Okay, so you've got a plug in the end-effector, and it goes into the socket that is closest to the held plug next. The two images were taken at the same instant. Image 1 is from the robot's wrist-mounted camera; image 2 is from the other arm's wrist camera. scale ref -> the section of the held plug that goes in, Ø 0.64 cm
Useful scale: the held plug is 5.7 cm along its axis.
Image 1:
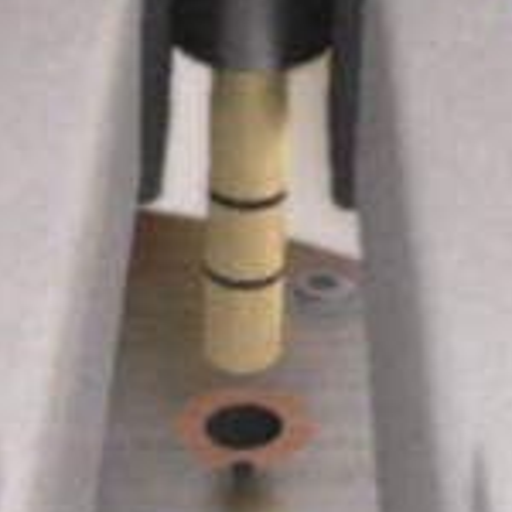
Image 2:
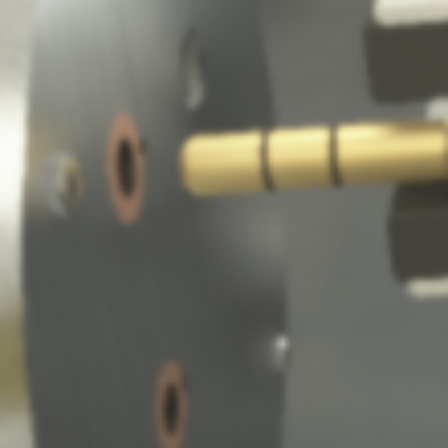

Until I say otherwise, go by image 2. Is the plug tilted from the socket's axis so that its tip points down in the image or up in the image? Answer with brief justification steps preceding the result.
Tip at [187, 167]
20 mm back along its center line: [365, 154]
If it were straight, that would be at [366, 164]
The difference has a component of 9.3 px up in the image
At about 9.38 px/mm, that's 9.3 / 9.38 = 1.0 mm
Its back end leans asin(1.0 / 20) = 3° that way, so its tip points down in the image
=> Down
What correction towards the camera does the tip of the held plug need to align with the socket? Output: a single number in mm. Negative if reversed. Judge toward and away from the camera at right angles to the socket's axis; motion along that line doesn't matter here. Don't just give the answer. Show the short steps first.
Image 2: tip at [187, 167], socket at [126, 168]
Image 1: tip at [241, 359], socket at [243, 426]
Let g be the gap along the axis, d the offset away from image 2's camera, and s the offset downward in image 2
s ≈ 0.1 mm
In image 2 it looks 6.7 mm out along the axis: 0.95 g + 0.31 d = 6.7
In image 1 it looks 5.7 mm out along the axis: 0.8 g - 0.55 d + 0.25 s = 5.7
Solving: g = 7.1 mm, d = 0.0 mm
=> 0.0
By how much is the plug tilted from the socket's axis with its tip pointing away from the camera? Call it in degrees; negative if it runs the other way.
1
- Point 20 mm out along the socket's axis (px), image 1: [236, 230]
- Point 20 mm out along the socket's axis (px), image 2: [302, 164]
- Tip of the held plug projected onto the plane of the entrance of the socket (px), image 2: [125, 168]
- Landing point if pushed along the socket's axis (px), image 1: [243, 425]
